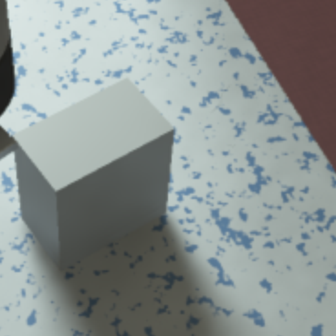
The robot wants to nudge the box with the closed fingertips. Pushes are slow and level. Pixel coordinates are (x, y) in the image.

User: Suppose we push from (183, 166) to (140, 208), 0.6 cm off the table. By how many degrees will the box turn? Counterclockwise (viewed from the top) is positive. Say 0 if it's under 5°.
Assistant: -11
